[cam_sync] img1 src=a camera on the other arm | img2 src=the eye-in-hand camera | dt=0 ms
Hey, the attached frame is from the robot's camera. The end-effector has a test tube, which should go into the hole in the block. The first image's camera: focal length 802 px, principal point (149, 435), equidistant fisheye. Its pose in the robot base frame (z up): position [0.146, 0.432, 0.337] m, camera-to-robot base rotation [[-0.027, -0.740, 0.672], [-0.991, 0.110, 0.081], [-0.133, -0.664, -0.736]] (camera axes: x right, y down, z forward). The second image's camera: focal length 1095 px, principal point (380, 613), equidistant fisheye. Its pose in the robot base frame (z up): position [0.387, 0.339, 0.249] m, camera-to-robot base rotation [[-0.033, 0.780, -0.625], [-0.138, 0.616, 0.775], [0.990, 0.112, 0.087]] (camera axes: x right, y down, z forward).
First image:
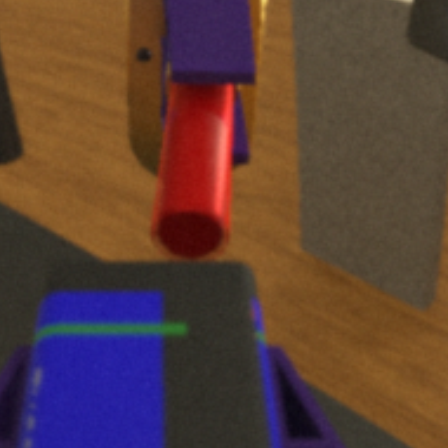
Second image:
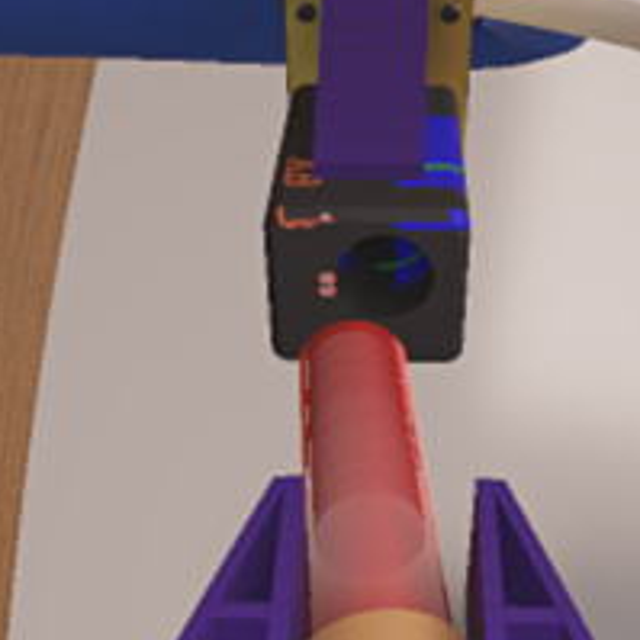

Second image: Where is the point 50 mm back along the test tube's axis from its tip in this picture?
(379, 623)
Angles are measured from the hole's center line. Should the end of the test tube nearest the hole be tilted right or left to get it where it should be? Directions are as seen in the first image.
right
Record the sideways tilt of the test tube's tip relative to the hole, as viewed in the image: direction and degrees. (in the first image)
Left, 5°
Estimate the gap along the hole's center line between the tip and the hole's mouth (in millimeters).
29.0 mm
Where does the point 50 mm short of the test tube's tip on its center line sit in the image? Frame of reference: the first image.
(200, 103)
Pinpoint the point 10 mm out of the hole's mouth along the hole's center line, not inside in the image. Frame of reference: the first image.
(169, 284)
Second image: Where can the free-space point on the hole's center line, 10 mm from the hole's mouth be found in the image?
(383, 311)
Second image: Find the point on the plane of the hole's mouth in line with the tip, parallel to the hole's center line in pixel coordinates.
(358, 255)
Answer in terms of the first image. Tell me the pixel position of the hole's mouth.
(170, 324)
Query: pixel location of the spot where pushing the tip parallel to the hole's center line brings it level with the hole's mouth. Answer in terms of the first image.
(195, 344)
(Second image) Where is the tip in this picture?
(351, 363)
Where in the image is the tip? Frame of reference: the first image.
(189, 239)
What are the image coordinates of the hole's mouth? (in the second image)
(384, 277)
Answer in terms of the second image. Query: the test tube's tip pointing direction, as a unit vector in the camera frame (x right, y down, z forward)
[-0.08, -0.70, 0.71]
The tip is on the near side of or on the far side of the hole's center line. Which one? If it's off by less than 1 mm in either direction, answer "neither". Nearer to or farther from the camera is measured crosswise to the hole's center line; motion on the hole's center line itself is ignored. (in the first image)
far side
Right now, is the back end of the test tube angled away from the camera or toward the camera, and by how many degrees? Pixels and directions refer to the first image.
Toward the camera, 5 degrees
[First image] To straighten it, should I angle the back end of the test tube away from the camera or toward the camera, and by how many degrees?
Away from the camera, 5 degrees
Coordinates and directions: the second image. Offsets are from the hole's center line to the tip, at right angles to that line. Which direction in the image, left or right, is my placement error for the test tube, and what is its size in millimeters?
Left, 4.2 mm
